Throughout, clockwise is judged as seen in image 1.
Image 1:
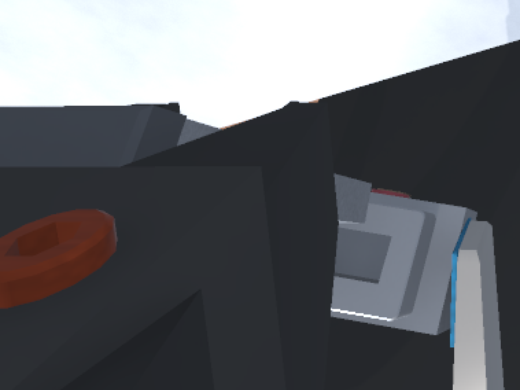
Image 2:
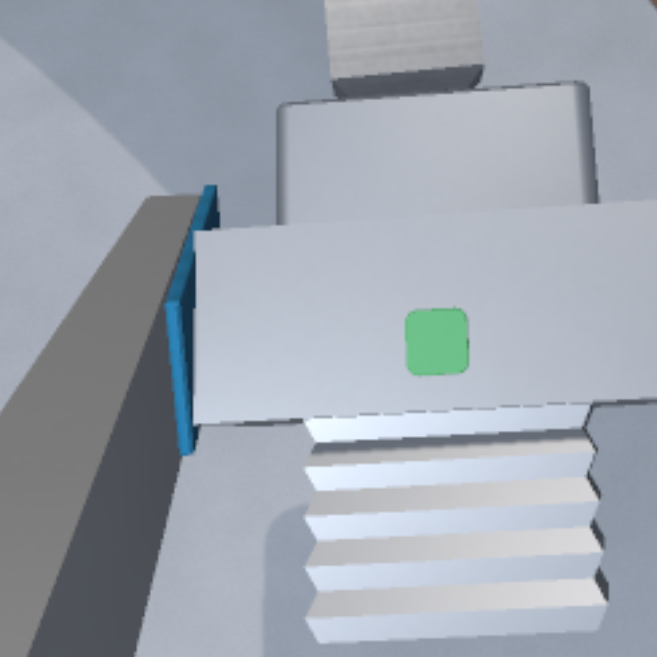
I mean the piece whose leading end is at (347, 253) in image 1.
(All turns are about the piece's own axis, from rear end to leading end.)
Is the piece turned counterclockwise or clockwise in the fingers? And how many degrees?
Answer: 6° clockwise

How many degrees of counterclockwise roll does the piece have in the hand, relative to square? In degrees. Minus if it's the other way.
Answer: -6
